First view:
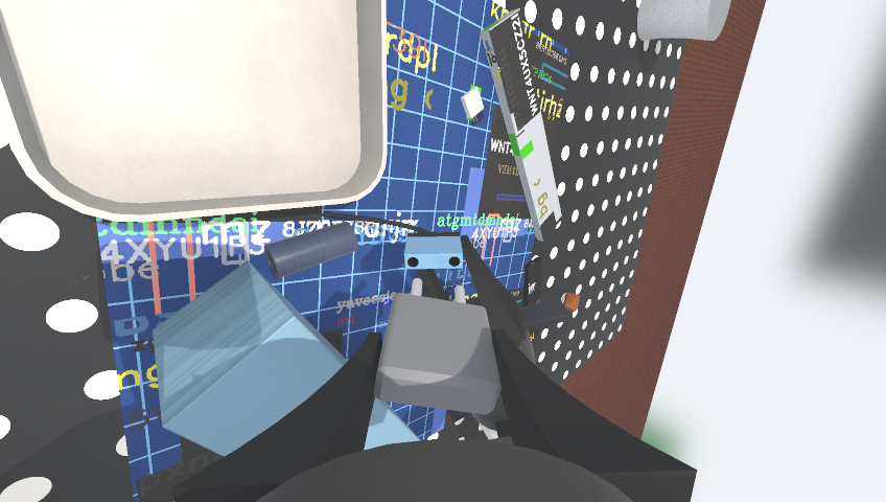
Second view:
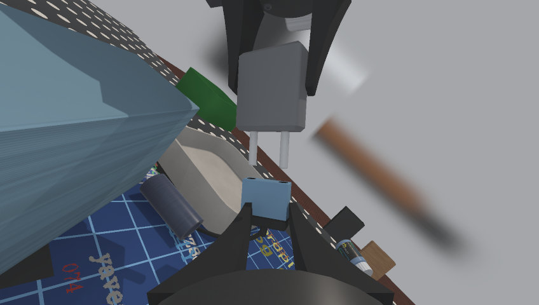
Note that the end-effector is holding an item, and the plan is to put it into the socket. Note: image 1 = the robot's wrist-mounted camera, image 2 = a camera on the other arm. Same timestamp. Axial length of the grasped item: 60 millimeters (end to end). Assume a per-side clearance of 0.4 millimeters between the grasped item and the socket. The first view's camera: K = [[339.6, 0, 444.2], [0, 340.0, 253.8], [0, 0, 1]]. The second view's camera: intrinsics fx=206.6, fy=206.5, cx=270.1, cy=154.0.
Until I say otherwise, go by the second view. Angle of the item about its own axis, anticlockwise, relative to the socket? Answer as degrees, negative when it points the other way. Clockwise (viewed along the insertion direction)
-12
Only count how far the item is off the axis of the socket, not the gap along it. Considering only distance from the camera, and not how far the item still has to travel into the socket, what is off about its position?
It is too close to the camera
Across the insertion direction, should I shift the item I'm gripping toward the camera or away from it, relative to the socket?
I should shift it away from the camera.
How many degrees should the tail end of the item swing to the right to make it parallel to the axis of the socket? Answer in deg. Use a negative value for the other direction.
1
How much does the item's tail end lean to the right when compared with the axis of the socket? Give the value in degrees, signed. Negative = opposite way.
-1
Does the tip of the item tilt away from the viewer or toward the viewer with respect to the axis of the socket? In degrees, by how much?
Toward, 1 degree
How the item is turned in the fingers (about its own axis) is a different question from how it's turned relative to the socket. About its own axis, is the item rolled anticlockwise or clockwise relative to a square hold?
Clockwise
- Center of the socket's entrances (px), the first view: x=433, y=261
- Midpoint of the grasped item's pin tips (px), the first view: x=438, y=285
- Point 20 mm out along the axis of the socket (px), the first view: x=433, y=285
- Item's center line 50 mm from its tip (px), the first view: x=437, y=369
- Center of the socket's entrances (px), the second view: x=267, y=180
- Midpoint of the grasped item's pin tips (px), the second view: x=267, y=166
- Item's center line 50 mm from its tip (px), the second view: x=271, y=71
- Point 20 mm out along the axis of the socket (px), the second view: x=269, y=145
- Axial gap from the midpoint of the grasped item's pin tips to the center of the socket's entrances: 8 mm
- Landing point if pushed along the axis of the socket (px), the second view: x=266, y=182
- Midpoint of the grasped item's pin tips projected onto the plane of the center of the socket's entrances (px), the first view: x=438, y=275
